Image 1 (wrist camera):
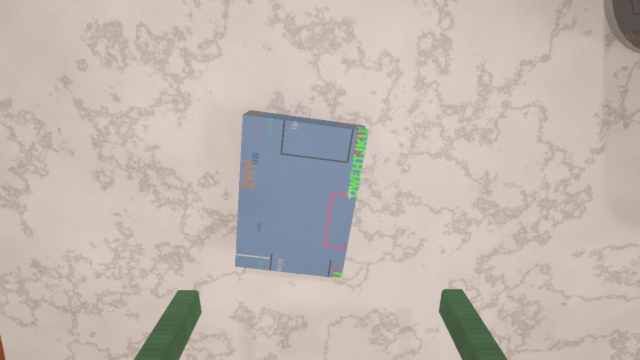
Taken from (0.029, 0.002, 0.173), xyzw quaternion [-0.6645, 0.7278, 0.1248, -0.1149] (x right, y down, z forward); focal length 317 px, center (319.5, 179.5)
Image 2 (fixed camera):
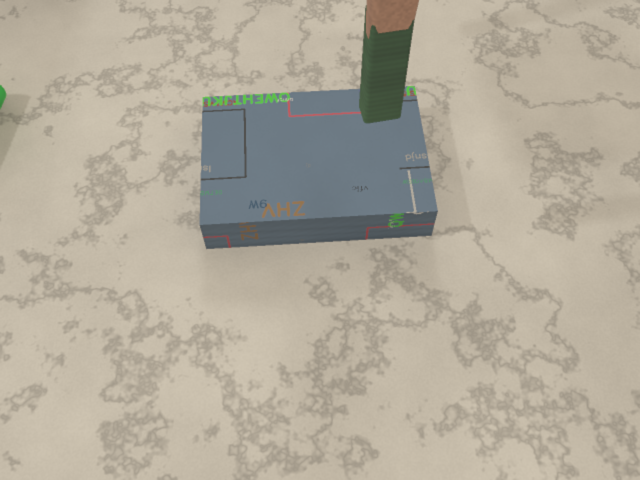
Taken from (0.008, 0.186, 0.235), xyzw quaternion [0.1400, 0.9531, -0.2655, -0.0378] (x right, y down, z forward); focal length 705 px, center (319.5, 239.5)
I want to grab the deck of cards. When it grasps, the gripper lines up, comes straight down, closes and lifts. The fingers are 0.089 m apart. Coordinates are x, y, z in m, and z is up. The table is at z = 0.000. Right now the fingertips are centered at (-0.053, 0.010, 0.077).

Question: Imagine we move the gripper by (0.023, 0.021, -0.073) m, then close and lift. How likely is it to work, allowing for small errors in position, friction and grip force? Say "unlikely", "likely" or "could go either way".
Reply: could go either way
